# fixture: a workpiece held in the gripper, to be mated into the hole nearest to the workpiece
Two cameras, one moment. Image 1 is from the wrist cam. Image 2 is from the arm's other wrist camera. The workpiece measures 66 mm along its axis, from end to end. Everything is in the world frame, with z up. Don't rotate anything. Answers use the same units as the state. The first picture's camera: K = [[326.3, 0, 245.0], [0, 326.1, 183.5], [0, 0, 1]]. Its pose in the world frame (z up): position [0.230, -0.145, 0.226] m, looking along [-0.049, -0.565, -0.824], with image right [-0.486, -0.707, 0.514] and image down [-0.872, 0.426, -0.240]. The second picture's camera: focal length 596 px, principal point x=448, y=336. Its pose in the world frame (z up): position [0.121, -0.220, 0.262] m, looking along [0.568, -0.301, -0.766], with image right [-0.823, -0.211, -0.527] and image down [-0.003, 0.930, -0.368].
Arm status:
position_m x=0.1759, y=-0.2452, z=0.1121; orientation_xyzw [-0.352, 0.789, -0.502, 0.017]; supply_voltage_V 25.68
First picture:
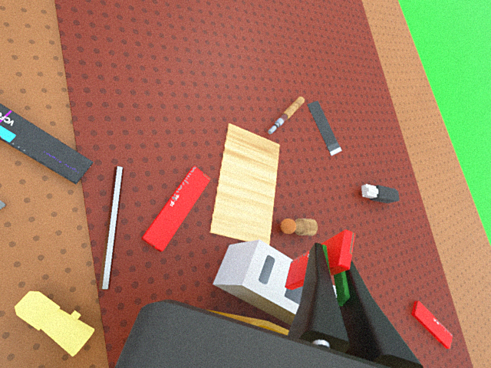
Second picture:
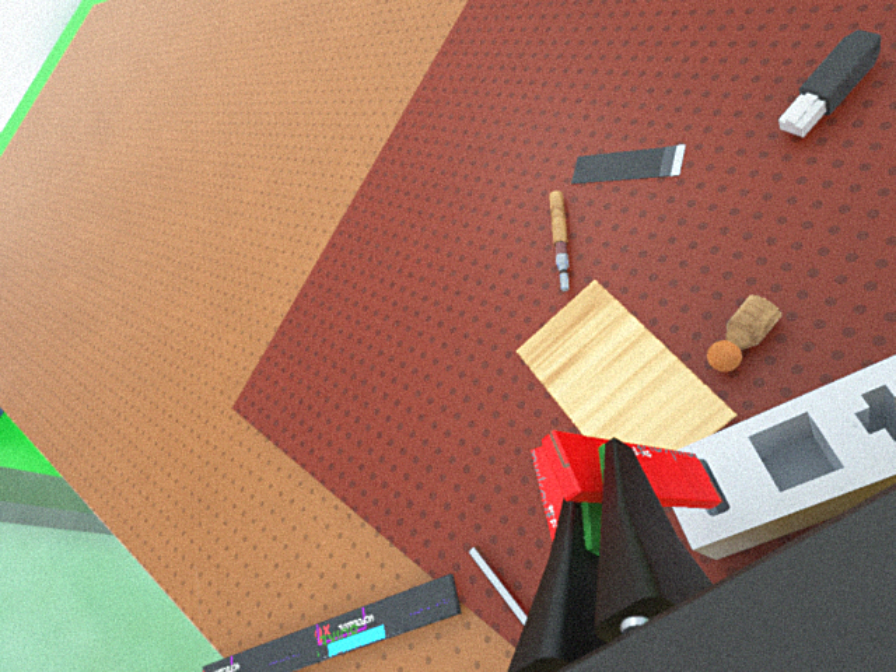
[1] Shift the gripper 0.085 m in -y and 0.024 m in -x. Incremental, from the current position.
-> x=-0.0240, y=-0.0850, z=0.0000
